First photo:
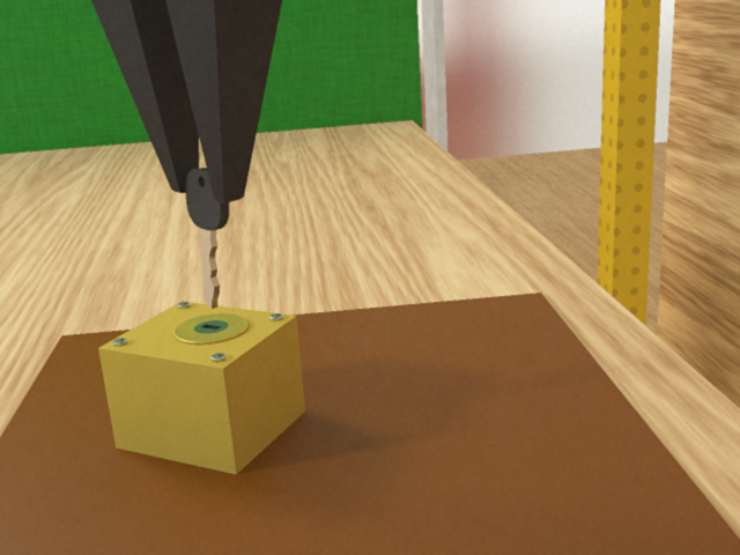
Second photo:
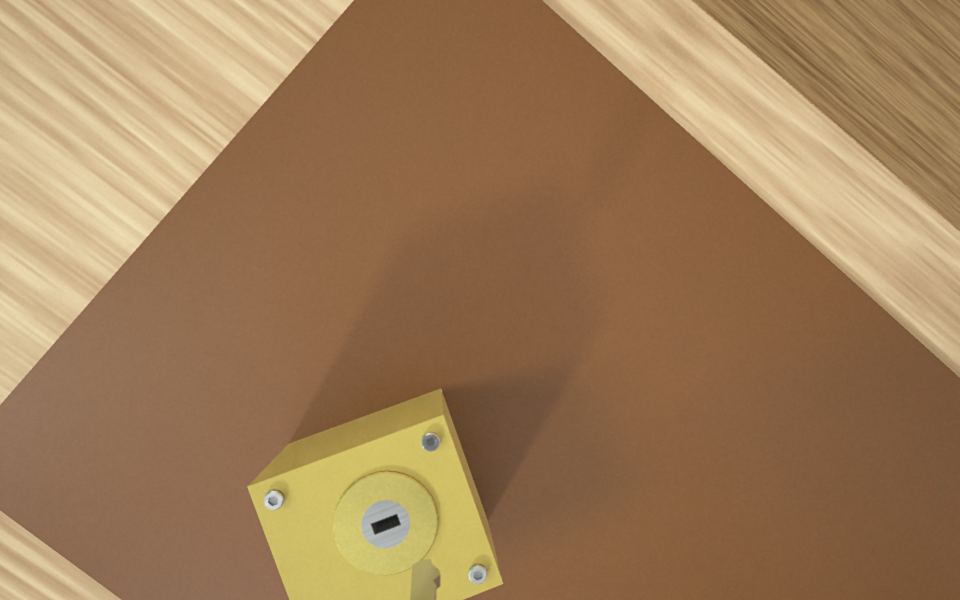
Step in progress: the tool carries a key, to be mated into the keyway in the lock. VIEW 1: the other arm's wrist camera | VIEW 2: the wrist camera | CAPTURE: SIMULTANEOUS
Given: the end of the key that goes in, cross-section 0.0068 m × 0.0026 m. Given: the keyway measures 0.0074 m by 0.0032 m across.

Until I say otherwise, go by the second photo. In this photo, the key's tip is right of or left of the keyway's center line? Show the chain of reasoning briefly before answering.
Tip at (426, 564), keyway at (385, 524)
Gap along the axis ≈ 12.0 mm
Pushed straight in, it lands at (426, 542)
Its miss has a component of 42.8 px right
Scale that way ≈ 3.78 px/mm
Offset = 42.8 / 3.78 = 11.3 mm
Answer: Right
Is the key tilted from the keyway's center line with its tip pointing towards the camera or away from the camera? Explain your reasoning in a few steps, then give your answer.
If it were straight, the key would be seen about 27° from end-on
It's seen about 22° from end-on
Its tail end leans 27 - 22 = 5° towards the camera, so its tip points away from the camera
Answer: Away
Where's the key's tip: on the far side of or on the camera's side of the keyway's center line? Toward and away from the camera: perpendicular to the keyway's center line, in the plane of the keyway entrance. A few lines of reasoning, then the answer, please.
The second photo: tip at (426, 564), keyway at (385, 524)
The first photo: tip at (212, 307), keyway at (211, 327)
Let g be the gap along the axis, d the offset away from the second photo's camera, and s the offset to the right in the second photo
s ≈ 11.3 mm
In the second photo it looks 7.5 mm out along the axis: 0.4 g + 0.91 d - 0.08 s = 7.5
In the first photo it looks 6.8 mm out along the axis: 0.93 g - 0.17 d - 0.33 s = 6.8
Solving: g = 12.0 mm, d = 3.9 mm
Answer: Far side
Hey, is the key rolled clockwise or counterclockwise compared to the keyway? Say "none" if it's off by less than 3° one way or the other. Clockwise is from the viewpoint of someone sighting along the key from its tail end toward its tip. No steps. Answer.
Clockwise
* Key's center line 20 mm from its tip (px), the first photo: (209, 253)
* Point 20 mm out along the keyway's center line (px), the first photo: (204, 276)
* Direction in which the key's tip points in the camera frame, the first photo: [0.00, 0.96, 0.29]
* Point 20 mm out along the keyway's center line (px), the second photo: (378, 561)
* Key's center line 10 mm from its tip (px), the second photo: (426, 583)
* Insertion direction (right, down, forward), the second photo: [-0.09, -0.01, 1.00]
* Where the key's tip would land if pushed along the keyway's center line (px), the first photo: (216, 338)
